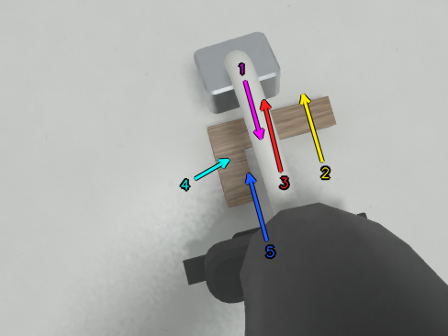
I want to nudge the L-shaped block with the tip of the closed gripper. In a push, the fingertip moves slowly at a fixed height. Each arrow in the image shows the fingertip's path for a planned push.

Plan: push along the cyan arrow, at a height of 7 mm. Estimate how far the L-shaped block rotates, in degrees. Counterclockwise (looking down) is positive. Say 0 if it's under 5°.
0
